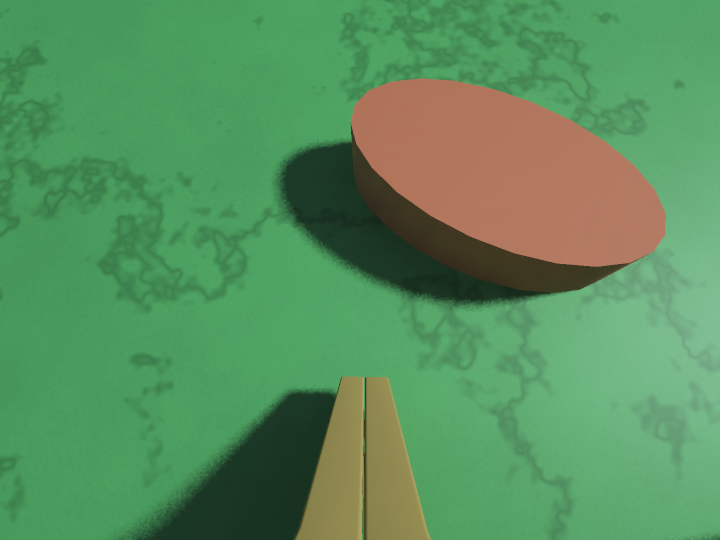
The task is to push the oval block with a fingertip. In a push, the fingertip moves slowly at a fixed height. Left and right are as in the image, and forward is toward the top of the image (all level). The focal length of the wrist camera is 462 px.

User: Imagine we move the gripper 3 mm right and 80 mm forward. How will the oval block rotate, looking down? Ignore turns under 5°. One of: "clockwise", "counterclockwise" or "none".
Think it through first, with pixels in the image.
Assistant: The push goes from [364, 398] to [374, 82].
In the image, it goes mostly up.
The center of mass is at [489, 189]. Projected to the push's height, it's at [486, 194].
The push's line passes left of the center of mass.
Pushing up, left of the center of mass, turns it clockwise.
Answer: clockwise

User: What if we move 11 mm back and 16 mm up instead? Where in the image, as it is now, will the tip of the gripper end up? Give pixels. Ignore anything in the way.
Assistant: [364, 458]
